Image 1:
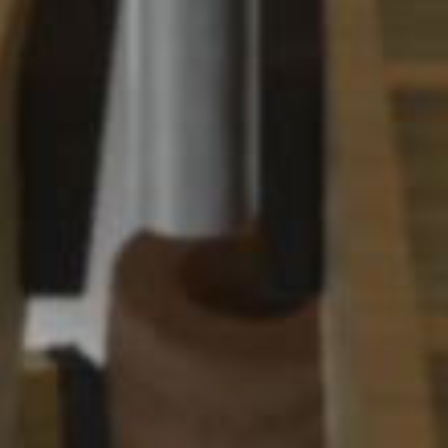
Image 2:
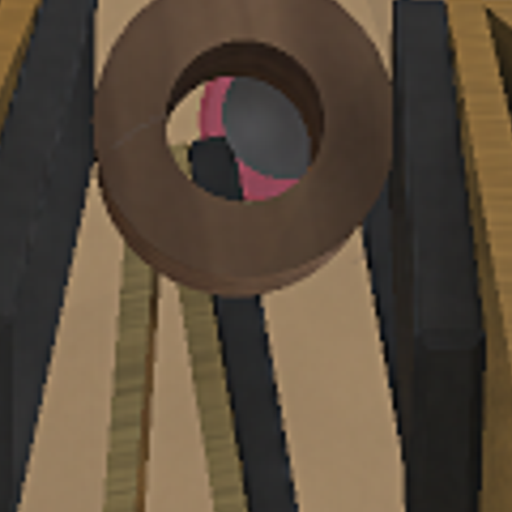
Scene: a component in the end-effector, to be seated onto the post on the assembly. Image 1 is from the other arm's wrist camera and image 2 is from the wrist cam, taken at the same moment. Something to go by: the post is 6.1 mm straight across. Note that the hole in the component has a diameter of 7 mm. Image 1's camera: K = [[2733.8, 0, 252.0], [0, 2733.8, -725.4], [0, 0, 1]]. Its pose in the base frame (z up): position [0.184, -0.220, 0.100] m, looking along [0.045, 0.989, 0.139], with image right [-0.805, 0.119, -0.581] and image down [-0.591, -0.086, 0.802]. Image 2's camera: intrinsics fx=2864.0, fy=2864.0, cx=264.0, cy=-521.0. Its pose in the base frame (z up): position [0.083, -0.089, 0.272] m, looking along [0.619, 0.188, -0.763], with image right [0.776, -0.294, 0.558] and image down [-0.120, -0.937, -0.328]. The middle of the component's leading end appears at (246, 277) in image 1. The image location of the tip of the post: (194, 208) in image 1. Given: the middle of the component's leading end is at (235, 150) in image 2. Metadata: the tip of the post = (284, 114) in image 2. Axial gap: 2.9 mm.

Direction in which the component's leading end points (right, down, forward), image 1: [0.08, -0.97, -0.23]
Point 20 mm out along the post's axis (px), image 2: (284, 111)
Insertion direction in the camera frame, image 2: [0.01, 0.22, 0.97]
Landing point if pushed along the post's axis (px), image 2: (236, 150)
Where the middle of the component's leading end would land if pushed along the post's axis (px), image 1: (246, 220)
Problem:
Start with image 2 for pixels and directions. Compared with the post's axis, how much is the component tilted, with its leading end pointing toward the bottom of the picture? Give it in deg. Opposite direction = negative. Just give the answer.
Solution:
8
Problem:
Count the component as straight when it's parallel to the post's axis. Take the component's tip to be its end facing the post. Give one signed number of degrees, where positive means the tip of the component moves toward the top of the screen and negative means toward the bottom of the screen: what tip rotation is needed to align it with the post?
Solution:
8
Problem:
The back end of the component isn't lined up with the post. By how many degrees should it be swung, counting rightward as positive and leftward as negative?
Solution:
-3°
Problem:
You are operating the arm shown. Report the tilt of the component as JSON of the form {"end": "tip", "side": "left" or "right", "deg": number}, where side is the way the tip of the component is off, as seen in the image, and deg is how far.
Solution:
{"end": "tip", "side": "left", "deg": 3}
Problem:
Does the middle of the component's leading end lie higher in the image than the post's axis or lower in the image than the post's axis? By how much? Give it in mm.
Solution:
Lower, 2 mm
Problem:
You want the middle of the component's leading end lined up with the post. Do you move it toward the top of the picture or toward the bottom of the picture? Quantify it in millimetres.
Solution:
Up, 2 mm
